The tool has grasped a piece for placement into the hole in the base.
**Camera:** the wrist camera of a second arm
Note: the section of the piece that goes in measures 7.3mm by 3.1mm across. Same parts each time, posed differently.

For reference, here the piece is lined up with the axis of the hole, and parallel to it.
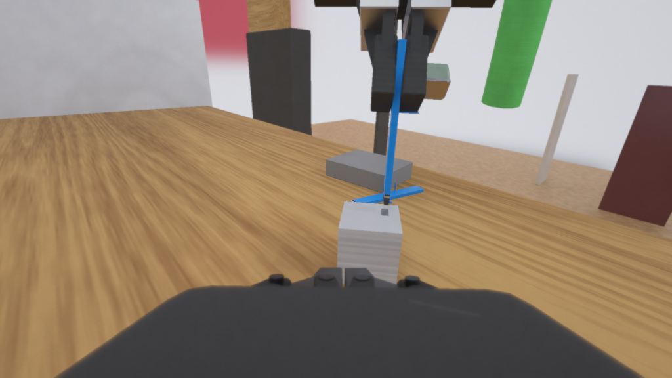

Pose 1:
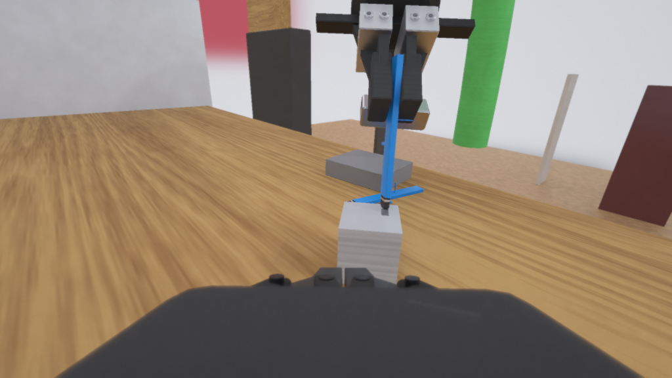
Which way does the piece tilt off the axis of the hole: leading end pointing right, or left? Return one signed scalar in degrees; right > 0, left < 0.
1
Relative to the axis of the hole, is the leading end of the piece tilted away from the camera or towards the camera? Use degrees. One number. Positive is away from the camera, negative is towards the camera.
-10
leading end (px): (384, 208)
